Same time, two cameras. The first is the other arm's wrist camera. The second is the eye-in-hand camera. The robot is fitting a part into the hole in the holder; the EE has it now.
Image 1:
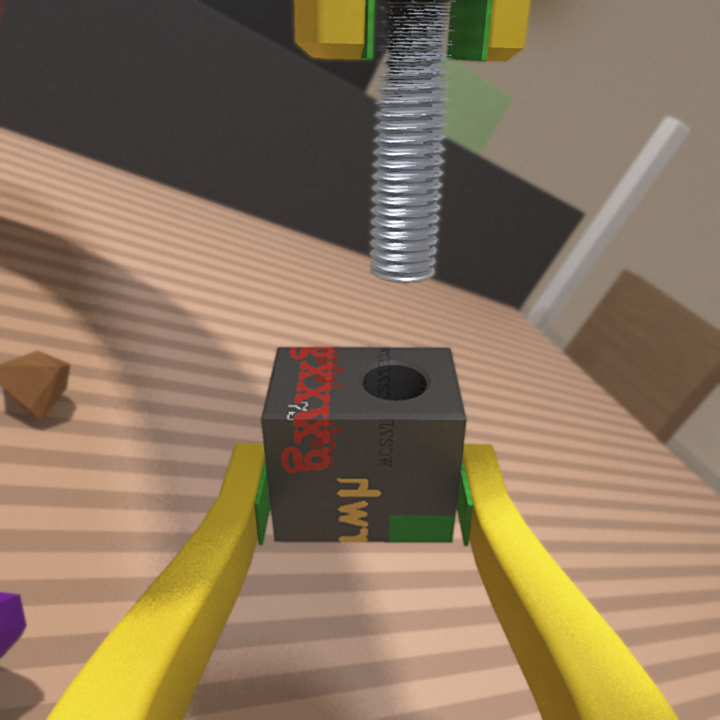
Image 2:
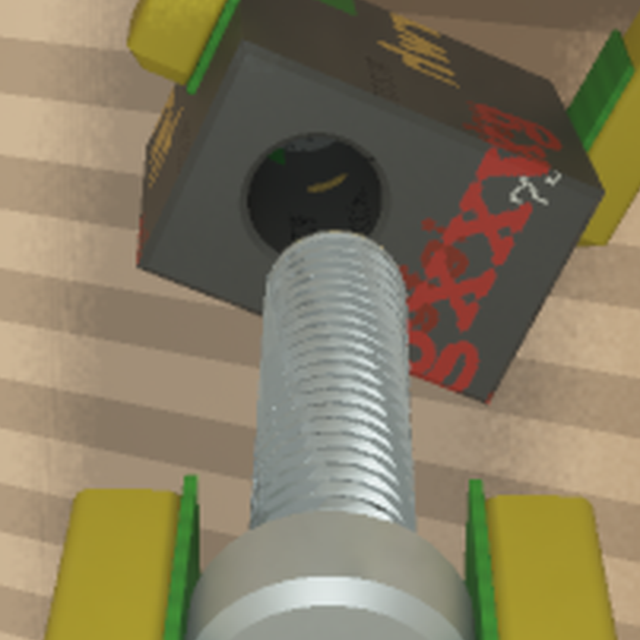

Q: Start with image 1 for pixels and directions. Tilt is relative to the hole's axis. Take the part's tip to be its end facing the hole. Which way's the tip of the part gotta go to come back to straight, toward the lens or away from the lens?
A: Away
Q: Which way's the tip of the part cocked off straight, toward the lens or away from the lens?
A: Toward
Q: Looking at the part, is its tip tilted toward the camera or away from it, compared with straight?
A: toward
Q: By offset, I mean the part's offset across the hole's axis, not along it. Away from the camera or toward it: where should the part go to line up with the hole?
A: Away from it
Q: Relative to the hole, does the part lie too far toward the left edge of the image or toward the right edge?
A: It lies too far toward the right edge.
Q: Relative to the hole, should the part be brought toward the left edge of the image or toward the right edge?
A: It should be brought toward the left edge.
